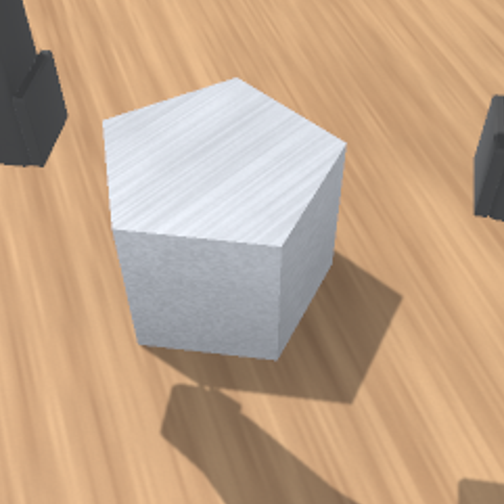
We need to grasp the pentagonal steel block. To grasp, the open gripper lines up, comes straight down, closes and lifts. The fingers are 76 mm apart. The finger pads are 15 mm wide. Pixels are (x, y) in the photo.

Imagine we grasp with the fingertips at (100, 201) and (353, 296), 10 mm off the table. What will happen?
It's held firmly, and lifts cleanly.
